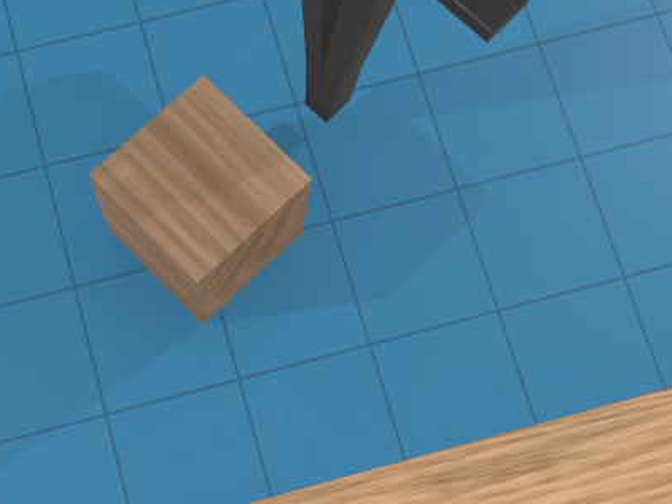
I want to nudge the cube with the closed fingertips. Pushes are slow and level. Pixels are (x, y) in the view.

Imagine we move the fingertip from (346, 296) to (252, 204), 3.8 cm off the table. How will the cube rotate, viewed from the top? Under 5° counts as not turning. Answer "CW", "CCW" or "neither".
CCW
